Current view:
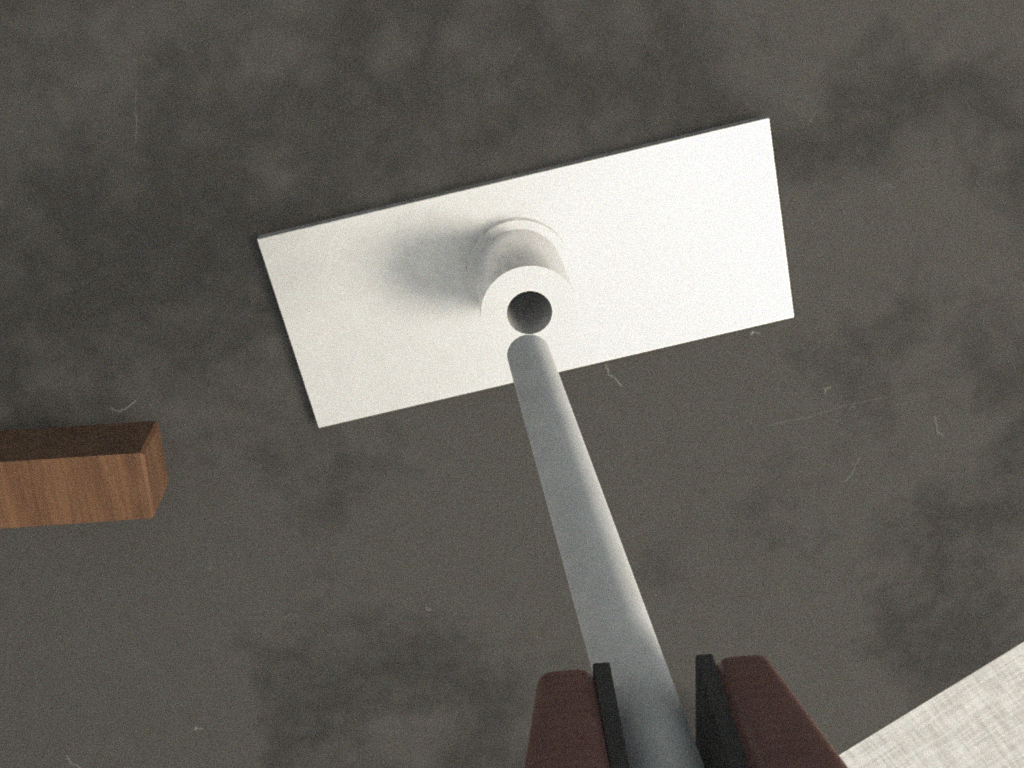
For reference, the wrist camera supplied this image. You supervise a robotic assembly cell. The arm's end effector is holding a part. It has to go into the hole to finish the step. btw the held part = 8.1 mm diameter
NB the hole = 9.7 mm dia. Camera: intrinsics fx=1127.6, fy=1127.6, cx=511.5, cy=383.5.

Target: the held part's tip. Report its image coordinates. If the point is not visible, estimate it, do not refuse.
[528, 354]

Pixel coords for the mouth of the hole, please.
[529, 312]

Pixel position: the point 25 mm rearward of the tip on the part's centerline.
[546, 410]

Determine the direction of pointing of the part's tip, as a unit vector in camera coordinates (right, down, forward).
[-0.11, -0.40, 0.91]

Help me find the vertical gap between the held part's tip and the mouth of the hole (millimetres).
27

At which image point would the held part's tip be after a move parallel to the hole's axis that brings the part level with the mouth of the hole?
[517, 306]

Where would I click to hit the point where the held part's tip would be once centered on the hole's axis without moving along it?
[541, 361]

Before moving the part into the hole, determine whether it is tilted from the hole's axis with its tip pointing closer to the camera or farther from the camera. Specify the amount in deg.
1° closer

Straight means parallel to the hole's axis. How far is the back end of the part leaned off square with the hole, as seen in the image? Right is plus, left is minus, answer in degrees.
2°

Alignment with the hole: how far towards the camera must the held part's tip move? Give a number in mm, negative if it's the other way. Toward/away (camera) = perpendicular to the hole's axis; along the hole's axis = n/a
-2
